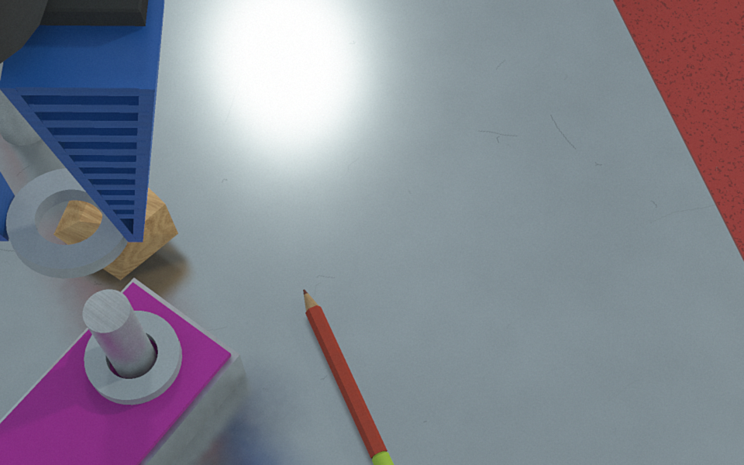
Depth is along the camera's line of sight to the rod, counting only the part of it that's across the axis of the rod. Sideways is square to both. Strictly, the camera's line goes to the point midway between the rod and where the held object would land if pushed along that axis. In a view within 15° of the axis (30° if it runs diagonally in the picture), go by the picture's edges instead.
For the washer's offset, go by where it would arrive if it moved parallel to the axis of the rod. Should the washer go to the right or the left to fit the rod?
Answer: It should go to the left.
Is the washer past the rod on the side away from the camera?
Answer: Yes
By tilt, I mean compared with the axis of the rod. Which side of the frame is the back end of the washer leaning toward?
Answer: Right
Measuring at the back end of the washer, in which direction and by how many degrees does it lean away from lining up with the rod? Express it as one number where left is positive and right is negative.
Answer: -6°
